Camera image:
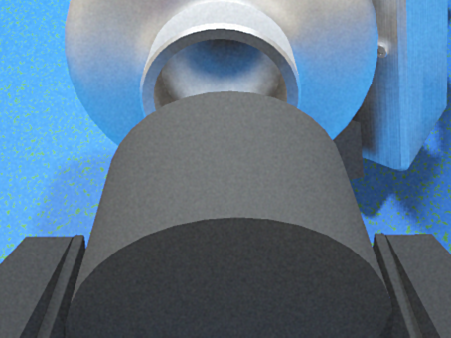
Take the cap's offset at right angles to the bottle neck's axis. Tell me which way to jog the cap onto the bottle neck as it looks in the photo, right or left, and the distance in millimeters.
Left, 1.6 millimeters
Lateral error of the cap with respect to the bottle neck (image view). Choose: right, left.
Right
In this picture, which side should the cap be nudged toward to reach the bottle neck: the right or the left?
It should be nudged toward the left.
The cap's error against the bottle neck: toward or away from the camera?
Away
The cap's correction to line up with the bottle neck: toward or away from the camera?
Toward
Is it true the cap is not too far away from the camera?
No
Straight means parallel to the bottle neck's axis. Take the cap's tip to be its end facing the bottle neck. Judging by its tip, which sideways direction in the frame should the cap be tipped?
Right
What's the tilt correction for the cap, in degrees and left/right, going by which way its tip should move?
2° right
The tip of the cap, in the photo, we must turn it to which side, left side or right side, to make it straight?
right
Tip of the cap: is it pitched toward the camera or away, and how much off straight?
Toward, 2°
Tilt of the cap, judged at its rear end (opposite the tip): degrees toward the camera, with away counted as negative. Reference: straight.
-2°
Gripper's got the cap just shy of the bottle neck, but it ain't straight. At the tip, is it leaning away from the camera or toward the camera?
Toward
